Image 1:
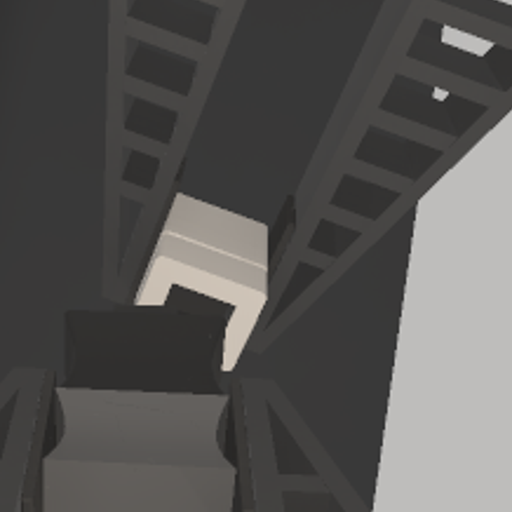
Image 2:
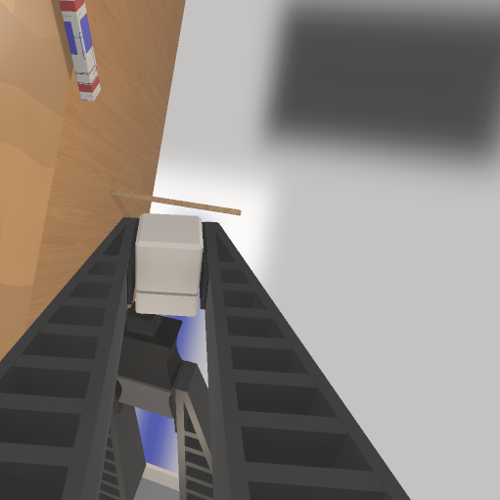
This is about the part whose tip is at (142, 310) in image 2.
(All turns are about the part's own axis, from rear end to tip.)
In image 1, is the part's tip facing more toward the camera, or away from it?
Away
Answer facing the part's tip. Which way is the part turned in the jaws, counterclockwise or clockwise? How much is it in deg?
0°
